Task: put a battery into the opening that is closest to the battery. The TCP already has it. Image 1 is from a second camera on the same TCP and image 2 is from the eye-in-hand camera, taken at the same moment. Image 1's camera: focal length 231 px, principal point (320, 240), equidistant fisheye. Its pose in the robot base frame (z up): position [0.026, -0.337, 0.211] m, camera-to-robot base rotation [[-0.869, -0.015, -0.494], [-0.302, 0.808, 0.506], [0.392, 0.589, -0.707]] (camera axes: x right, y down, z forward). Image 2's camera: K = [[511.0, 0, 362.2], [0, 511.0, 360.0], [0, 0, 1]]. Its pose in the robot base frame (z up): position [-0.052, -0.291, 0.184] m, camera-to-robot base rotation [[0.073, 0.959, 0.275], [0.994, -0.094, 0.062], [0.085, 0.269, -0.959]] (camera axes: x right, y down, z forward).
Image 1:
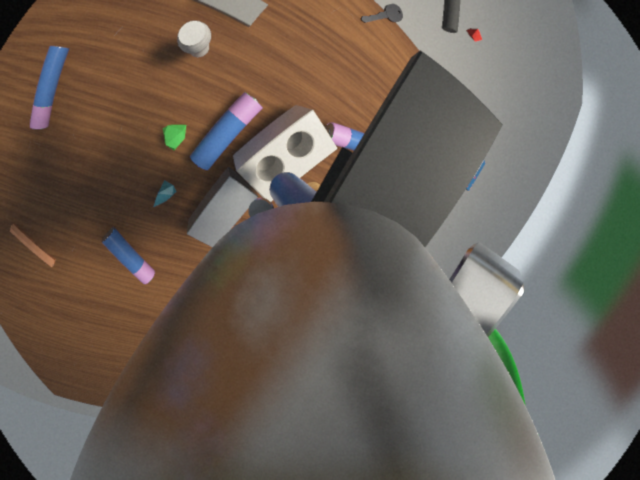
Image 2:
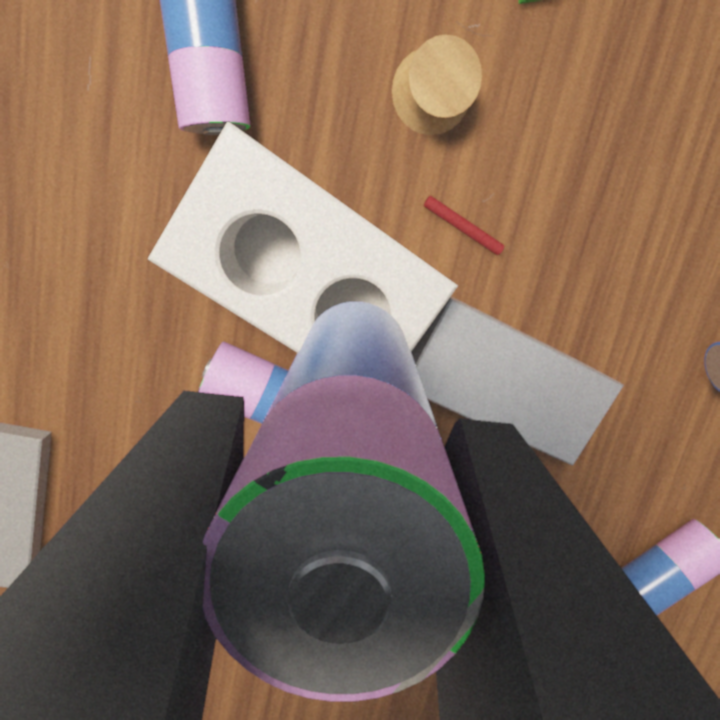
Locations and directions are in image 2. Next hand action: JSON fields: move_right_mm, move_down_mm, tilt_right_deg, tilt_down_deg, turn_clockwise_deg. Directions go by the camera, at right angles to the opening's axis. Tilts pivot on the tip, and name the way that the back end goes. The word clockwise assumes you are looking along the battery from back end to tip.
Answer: {"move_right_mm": 2.0, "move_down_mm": 0.3, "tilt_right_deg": 5, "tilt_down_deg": 0, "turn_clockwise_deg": 0}
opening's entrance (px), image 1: (270, 169)
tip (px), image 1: (285, 187)
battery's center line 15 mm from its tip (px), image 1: (293, 196)
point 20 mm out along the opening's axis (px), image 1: (276, 178)
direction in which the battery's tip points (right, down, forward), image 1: [-0.43, -0.51, 0.74]
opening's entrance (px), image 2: (353, 317)
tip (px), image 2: (356, 352)
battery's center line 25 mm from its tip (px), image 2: (353, 391)
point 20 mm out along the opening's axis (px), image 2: (358, 332)
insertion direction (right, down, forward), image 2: [-0.08, -0.27, 0.96]
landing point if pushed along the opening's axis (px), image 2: (345, 316)
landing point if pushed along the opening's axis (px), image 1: (271, 166)
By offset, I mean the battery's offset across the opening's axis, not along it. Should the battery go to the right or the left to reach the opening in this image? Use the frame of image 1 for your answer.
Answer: The left
